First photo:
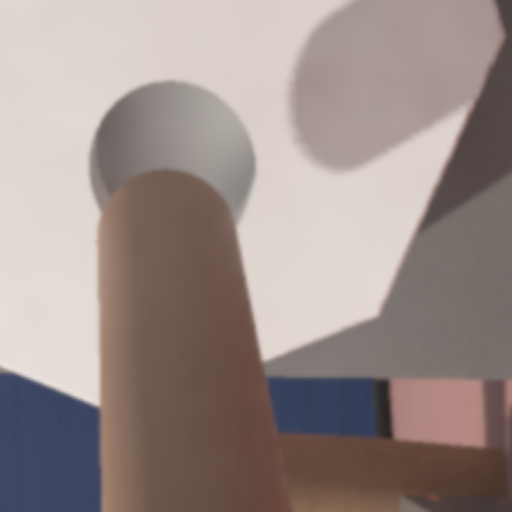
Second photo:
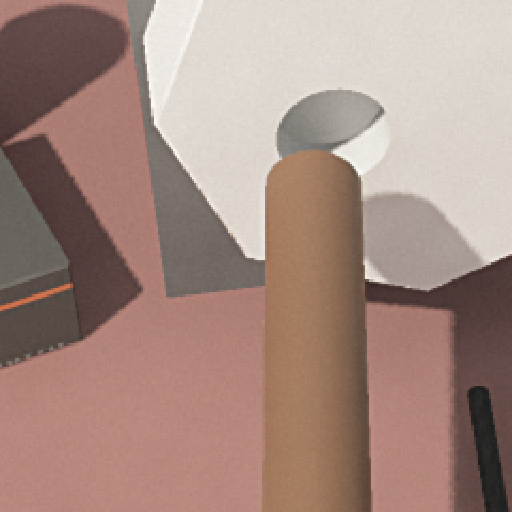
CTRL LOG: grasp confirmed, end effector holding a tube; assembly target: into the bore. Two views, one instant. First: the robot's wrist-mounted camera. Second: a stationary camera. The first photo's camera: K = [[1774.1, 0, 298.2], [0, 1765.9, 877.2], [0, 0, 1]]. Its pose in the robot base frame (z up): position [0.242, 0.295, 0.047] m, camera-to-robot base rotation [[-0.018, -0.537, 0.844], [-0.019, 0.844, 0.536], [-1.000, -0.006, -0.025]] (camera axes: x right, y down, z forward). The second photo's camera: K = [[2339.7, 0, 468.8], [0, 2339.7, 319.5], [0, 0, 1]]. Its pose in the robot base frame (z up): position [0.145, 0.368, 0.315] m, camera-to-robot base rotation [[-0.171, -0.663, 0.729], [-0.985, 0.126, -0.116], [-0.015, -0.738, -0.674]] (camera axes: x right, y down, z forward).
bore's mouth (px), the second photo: (334, 136)
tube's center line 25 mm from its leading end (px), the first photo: (176, 322)
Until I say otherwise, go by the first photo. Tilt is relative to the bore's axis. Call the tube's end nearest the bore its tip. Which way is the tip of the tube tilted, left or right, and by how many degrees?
Left, 4.5 degrees
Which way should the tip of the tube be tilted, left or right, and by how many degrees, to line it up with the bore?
Right, 4.5 degrees
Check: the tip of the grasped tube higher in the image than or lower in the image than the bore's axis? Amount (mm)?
lower, 5.4 mm
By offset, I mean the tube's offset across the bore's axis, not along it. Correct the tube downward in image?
No
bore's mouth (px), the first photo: (172, 171)
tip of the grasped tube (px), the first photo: (167, 241)
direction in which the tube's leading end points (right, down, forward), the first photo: [-0.10, -0.63, 0.77]
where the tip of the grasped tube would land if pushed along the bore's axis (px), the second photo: (304, 139)
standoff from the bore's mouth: 13.5 mm
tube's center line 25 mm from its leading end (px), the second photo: (314, 289)
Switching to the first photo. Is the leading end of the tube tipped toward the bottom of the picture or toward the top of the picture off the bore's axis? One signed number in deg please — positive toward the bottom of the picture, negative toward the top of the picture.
-6.8
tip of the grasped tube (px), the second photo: (313, 186)
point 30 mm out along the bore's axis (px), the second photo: (356, 243)
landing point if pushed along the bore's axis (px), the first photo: (172, 216)
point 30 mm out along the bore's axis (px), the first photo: (161, 225)
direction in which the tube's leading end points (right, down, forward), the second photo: [-0.05, -0.73, 0.68]
